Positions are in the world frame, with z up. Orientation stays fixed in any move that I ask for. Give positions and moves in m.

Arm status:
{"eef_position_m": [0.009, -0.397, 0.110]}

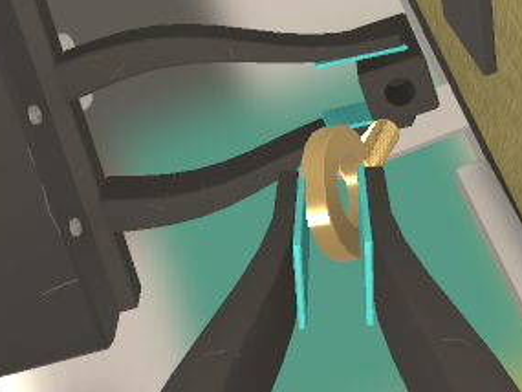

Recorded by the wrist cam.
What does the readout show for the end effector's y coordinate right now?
-0.397 m
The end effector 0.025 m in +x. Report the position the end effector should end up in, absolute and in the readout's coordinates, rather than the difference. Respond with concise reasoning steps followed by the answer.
Now at [0.009, -0.397, 0.110]
Move by [0.025, 0.000, 0.000]
x: 0.009 + 0.025 = 0.034
y: -0.397 + 0.000 = -0.397
z: 0.110 + 0.000 = 0.110
Answer: [0.034, -0.397, 0.110]
